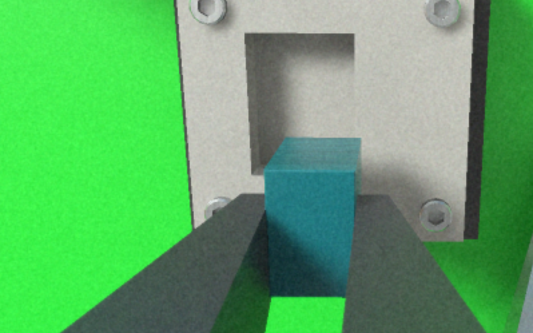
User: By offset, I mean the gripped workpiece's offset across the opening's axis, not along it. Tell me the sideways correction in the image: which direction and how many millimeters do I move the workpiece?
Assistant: Left, 5 mm
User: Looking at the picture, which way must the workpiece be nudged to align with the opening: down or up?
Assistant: Up
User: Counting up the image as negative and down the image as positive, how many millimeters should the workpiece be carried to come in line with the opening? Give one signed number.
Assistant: -13 mm
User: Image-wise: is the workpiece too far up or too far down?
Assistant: Too far down
